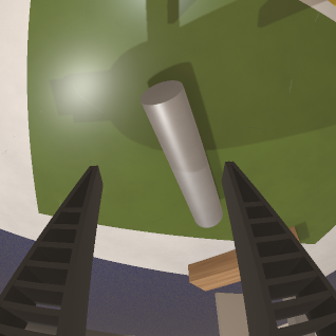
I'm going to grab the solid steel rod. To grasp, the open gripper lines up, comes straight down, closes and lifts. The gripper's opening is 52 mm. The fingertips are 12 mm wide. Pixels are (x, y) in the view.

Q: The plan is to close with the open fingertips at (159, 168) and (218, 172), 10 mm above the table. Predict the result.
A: It swings in the fingers, since they grip too far from its center of mass.
